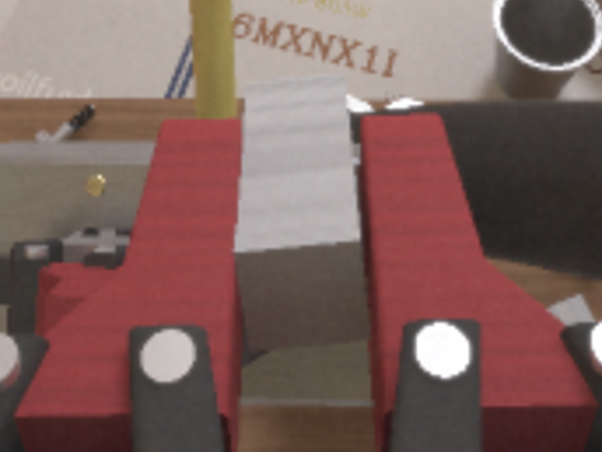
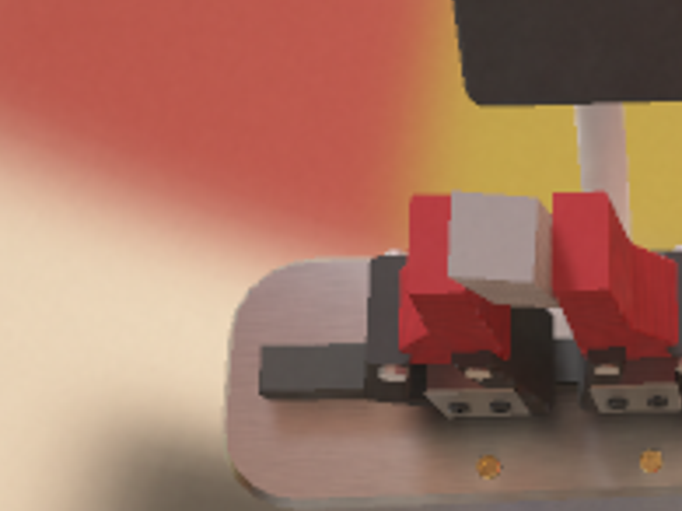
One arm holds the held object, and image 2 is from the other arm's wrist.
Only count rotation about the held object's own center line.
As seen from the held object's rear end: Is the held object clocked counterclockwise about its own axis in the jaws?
yes
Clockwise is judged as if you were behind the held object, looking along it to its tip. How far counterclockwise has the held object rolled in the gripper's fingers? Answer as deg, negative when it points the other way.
6
